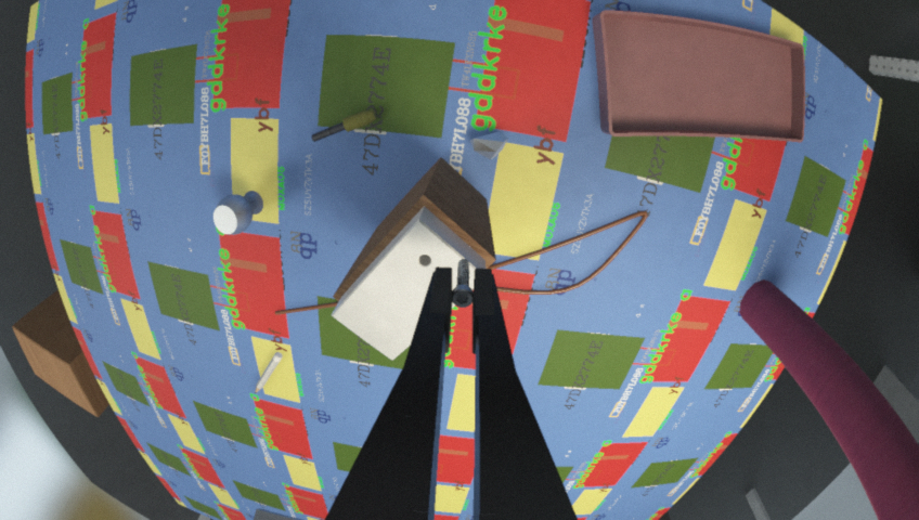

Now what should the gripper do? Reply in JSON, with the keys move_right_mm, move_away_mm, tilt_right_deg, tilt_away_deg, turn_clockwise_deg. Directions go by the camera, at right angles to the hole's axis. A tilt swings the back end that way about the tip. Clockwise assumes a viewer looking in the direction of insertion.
{"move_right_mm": -16.9, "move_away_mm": 6.0, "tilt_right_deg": 0, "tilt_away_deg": 0, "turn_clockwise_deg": 0}
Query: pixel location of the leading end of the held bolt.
(463,263)
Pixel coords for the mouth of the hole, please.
(424,260)
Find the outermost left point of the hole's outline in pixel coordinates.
(418,259)
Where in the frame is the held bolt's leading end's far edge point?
(462,268)
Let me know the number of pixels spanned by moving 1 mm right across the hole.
2.2
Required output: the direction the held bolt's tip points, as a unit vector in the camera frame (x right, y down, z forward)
[0.03, -0.42, 0.91]
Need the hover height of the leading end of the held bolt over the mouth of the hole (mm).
9.9 mm
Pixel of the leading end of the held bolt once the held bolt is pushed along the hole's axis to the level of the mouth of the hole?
(464,254)
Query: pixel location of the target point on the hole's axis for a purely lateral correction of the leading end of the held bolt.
(422,270)
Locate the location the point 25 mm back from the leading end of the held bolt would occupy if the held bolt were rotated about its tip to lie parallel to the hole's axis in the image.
(462,294)
